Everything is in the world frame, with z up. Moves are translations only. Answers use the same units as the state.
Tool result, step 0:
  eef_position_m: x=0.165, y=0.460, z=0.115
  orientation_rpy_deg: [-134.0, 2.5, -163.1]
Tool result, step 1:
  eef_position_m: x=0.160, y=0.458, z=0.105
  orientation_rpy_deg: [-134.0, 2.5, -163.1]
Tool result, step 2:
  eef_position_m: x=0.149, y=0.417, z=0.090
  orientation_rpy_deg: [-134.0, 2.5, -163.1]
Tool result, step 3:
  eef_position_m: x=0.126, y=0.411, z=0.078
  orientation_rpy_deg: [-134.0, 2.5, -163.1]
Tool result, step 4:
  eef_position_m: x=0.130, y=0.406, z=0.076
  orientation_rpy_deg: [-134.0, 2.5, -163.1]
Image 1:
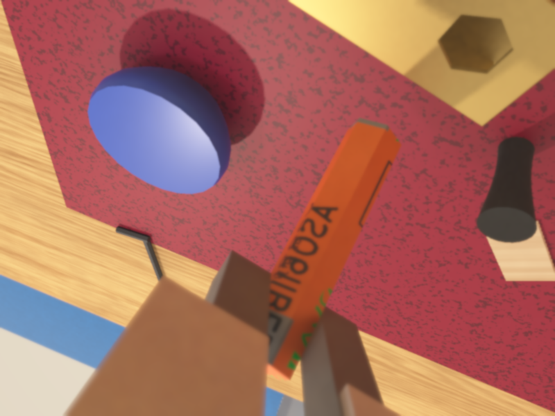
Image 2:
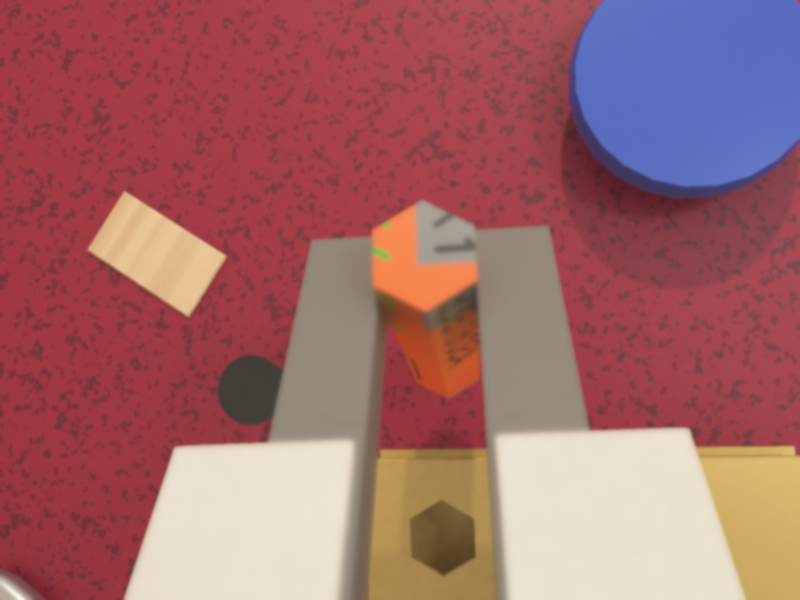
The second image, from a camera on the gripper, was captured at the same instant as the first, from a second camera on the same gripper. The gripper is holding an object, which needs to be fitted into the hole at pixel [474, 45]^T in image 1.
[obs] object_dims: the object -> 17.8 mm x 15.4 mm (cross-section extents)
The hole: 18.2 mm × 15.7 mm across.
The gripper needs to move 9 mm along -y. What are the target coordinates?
x=0.130, y=0.397, z=0.076
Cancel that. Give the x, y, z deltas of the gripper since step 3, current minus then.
x=0.004, y=-0.005, z=-0.002
